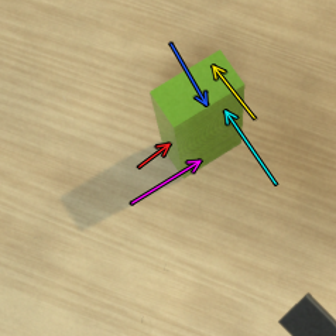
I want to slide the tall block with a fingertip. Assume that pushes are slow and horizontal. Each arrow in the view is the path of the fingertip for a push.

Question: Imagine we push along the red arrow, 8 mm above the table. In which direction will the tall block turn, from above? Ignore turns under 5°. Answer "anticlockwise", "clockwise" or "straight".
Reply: clockwise
